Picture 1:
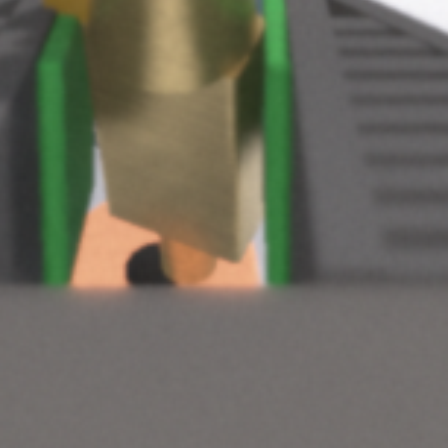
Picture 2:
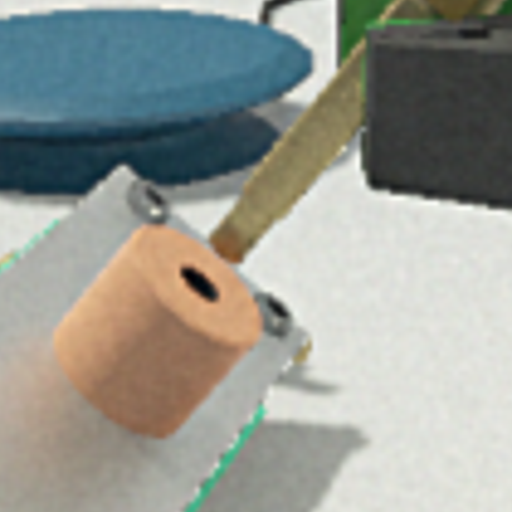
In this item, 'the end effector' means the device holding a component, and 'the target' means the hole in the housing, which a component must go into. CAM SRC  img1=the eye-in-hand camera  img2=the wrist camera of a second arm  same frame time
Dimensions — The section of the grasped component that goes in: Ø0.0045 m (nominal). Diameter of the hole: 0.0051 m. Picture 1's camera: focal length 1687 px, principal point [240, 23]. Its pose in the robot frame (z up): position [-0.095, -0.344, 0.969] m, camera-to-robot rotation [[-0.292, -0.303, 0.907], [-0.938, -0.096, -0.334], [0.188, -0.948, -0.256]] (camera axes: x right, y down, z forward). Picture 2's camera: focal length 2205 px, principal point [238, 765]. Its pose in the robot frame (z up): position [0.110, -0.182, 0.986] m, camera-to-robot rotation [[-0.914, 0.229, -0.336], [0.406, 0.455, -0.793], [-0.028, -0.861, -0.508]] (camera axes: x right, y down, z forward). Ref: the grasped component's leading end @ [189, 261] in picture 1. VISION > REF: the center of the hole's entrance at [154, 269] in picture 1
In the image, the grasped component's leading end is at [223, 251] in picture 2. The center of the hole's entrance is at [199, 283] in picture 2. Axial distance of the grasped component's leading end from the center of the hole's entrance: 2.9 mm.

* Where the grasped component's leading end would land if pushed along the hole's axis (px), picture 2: [206, 271]
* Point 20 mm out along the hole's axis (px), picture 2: [322, 140]
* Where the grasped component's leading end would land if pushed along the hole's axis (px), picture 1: [193, 278]
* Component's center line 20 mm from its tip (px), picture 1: [179, 126]
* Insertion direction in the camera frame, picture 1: [0.10, 0.60, 0.79]
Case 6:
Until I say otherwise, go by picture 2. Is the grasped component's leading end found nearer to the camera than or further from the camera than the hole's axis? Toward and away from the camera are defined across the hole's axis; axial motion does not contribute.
Further
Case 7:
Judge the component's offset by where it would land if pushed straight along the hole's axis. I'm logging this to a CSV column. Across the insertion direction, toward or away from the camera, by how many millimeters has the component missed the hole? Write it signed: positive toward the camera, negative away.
-3.4
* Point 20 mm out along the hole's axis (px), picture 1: [116, 134]
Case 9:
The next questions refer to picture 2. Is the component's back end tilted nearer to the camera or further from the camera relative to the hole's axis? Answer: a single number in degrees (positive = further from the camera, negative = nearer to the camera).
5
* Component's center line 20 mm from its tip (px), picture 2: [348, 101]
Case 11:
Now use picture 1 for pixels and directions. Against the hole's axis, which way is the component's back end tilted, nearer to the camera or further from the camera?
Nearer
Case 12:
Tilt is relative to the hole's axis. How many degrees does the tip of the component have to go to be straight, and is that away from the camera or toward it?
3°, toward the camera
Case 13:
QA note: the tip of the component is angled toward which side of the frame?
Left
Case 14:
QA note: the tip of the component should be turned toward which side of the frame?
Right
